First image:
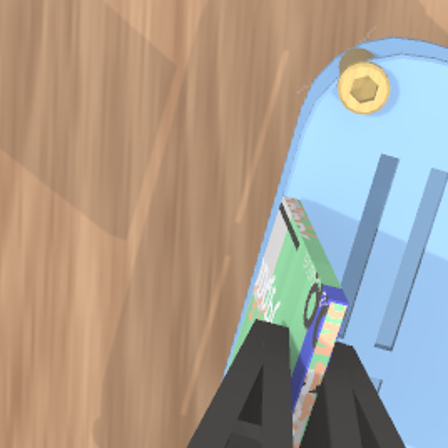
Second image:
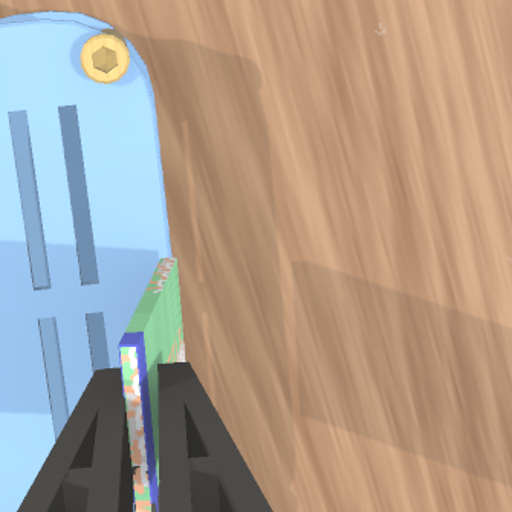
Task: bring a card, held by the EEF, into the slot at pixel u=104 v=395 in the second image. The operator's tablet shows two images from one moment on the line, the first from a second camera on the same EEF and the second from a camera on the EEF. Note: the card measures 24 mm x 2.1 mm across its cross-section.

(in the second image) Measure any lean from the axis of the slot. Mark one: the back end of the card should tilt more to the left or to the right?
right
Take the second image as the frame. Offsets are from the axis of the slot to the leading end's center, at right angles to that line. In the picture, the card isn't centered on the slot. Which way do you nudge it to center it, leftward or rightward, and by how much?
Leftward, 10 mm
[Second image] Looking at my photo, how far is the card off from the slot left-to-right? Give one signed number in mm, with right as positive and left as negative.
+10 mm
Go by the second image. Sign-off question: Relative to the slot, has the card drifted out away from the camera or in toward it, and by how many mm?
In toward the camera, 9 mm
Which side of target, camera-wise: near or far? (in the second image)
Near.
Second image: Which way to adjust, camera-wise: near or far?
Far.
